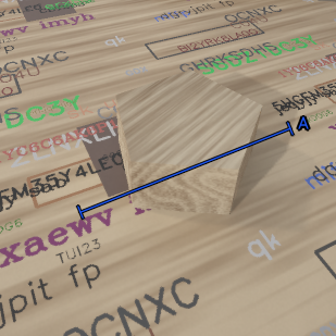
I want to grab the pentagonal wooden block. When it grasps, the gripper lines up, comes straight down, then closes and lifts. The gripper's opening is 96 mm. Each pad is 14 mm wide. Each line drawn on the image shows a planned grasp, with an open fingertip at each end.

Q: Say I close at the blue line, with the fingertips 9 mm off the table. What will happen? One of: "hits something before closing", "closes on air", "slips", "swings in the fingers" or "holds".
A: holds
